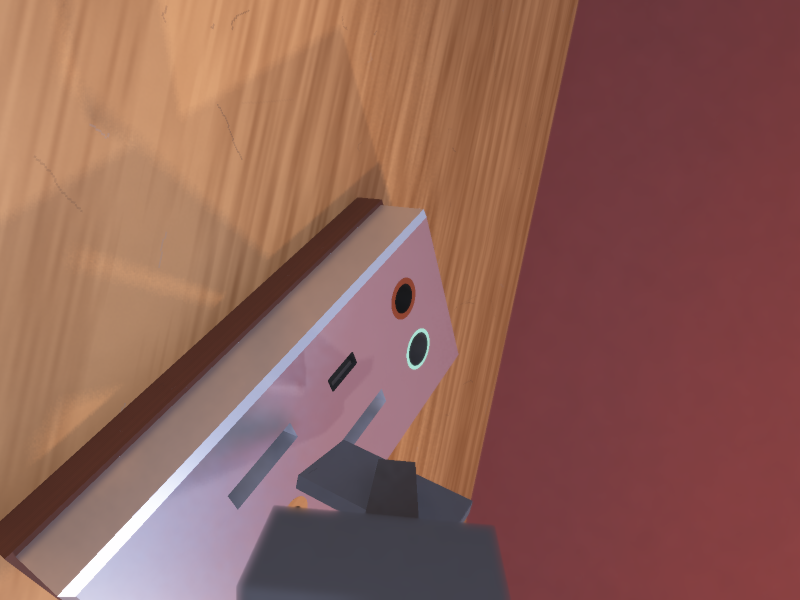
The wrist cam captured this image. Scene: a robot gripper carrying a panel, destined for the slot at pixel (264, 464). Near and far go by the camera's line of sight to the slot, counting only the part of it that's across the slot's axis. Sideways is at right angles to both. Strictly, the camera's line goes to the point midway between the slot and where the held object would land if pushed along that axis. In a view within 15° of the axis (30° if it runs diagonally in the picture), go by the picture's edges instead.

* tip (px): (320, 462)
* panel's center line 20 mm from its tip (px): (389, 496)
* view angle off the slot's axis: 50.0 degrees
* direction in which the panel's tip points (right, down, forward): [-0.88, -0.32, 0.35]
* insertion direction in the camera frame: [-0.82, -0.18, 0.55]
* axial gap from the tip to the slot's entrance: 11.6 mm
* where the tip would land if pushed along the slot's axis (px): (288, 447)
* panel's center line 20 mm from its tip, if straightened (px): (383, 490)
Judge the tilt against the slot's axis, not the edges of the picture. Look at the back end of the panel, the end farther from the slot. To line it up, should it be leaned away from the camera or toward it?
Toward it
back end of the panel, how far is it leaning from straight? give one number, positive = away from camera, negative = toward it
+14.1°
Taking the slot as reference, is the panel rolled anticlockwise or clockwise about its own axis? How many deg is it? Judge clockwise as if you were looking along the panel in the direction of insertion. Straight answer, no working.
clockwise, 31.3 degrees
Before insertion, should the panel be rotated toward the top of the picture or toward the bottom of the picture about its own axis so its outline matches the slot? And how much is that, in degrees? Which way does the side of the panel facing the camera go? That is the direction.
down, 31.3 degrees
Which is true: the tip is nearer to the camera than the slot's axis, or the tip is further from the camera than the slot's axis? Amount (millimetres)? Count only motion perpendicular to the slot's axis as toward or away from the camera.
further, 5.7 mm
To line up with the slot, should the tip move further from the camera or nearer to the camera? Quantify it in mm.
nearer, 5.7 mm
